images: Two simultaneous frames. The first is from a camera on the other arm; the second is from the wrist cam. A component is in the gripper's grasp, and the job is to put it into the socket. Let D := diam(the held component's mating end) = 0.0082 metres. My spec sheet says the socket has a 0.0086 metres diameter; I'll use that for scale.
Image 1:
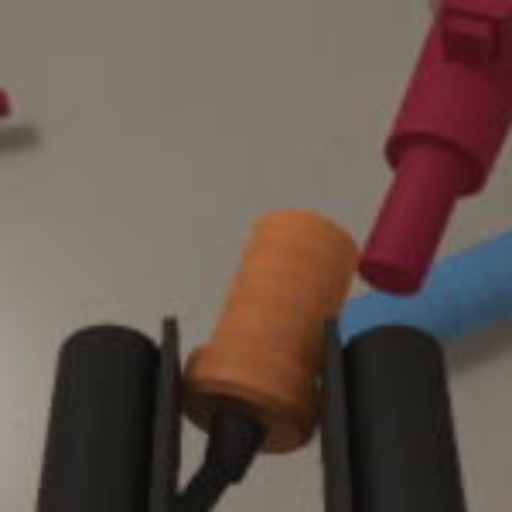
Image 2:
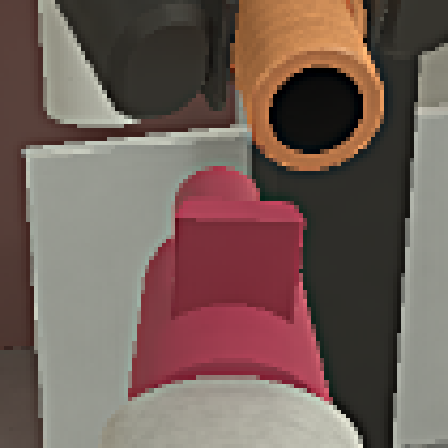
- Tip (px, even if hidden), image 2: (217, 205)
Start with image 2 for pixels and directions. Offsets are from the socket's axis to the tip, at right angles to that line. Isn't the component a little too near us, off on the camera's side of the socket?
No
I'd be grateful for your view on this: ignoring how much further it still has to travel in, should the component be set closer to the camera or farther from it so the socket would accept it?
closer
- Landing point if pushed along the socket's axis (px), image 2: (214, 192)
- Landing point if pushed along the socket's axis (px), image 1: (382, 296)
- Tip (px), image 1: (388, 279)
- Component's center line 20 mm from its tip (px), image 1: (443, 144)
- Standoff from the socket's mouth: 2.6 mm
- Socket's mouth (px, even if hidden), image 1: (307, 241)
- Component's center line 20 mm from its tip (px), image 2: (222, 309)
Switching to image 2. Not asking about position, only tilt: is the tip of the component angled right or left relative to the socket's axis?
Right
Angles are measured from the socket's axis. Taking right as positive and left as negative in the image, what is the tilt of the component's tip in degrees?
3°
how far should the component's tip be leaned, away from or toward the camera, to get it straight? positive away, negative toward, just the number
-5°
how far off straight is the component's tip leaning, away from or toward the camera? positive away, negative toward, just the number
+5°
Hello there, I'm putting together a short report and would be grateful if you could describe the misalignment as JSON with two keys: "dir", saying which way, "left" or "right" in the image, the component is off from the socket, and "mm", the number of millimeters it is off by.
{"dir": "left", "mm": 10.8}
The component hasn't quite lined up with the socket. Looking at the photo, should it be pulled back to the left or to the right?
It should be pulled back to the right.
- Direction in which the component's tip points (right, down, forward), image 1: [-0.38, 0.87, -0.32]
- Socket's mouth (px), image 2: (316, 110)
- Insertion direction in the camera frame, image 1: [-0.31, 0.87, -0.39]
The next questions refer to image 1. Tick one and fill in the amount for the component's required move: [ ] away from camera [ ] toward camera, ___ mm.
Toward camera, 6.4 mm
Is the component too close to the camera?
No.
